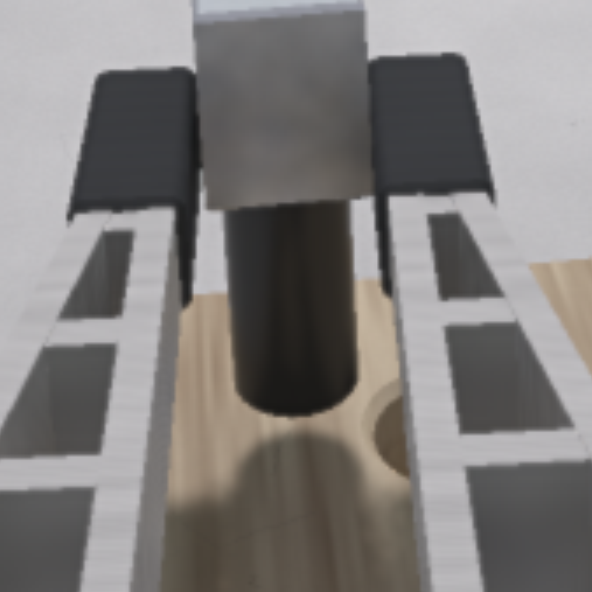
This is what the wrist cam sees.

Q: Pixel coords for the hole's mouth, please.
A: (449, 423)

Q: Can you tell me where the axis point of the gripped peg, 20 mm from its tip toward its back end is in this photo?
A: (283, 155)

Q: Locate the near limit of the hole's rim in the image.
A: (454, 477)

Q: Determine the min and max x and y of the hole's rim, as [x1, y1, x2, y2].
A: [373, 374, 525, 477]

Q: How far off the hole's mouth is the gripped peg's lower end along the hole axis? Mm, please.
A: 7.3 mm

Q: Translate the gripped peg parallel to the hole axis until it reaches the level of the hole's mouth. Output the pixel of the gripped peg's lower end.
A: (300, 451)

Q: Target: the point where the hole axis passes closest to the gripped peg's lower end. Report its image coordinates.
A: (447, 349)

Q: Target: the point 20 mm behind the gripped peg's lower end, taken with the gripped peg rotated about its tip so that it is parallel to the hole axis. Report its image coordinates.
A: (283, 155)

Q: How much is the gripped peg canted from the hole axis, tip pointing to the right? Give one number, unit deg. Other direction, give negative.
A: 0.0

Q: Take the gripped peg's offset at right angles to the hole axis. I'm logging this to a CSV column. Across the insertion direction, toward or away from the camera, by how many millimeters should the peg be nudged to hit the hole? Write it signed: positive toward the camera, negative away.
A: -2.6

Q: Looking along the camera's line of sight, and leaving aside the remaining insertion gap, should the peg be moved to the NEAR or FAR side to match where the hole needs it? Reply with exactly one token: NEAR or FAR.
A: FAR

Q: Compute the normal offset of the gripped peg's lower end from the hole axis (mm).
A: 12.7
